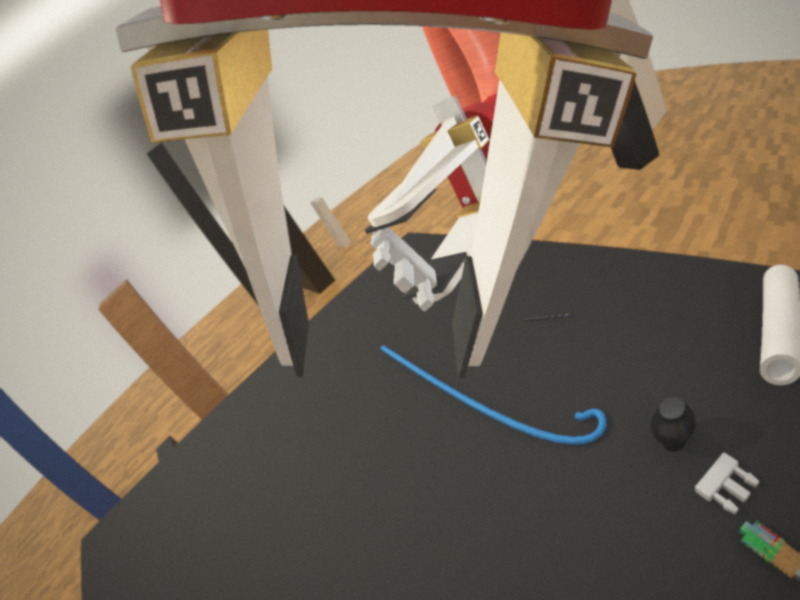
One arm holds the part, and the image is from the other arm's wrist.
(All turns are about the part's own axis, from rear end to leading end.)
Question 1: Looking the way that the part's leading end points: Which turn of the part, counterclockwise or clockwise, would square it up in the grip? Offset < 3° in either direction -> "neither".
counterclockwise
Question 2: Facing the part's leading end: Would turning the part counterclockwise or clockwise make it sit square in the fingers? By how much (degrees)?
clockwise, 18°
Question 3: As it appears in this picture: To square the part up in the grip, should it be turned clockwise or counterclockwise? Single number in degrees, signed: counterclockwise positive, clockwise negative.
-18
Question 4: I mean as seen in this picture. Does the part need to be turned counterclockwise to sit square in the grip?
no
